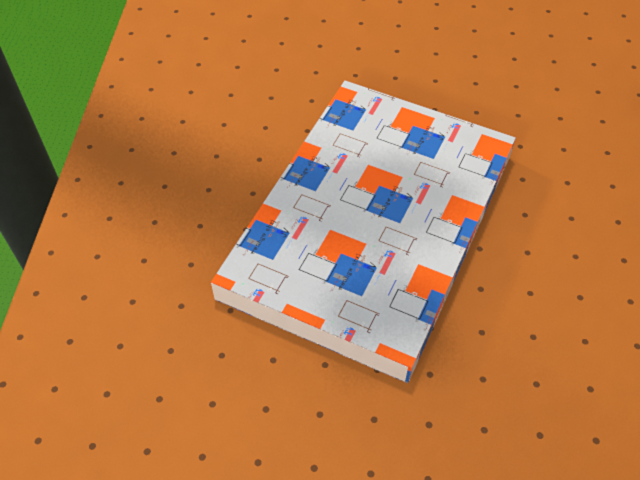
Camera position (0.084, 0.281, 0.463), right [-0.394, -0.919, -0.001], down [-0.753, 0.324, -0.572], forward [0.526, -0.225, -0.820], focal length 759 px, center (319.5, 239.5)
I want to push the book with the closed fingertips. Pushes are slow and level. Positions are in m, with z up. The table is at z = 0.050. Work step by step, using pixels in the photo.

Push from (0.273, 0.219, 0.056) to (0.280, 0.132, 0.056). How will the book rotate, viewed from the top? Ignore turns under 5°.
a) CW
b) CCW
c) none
Center of mass: (372, 214)
Path: (290, 360) to (417, 299)
Looking along the push, its line passes 0.067 m right of the center of mass.
Pushing on the right turns it counterclockwise.
Answer: b
